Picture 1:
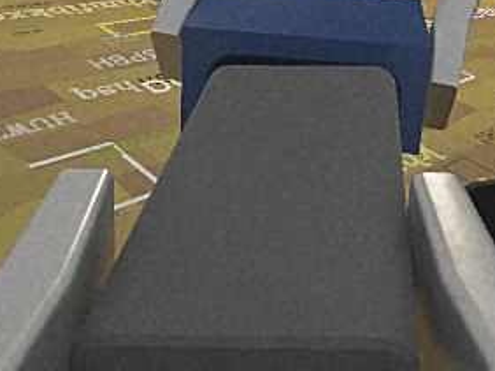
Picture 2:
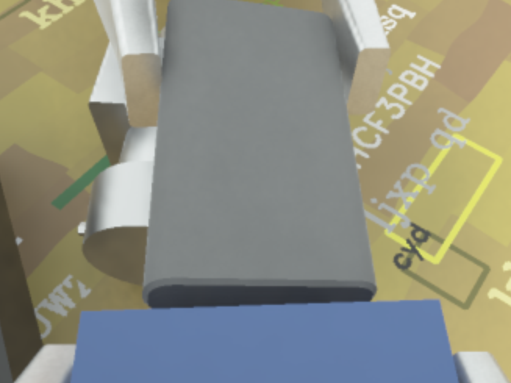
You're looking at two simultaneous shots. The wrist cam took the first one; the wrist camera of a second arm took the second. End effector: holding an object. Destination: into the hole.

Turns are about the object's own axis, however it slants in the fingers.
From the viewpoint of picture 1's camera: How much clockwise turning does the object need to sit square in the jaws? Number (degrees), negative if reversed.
5
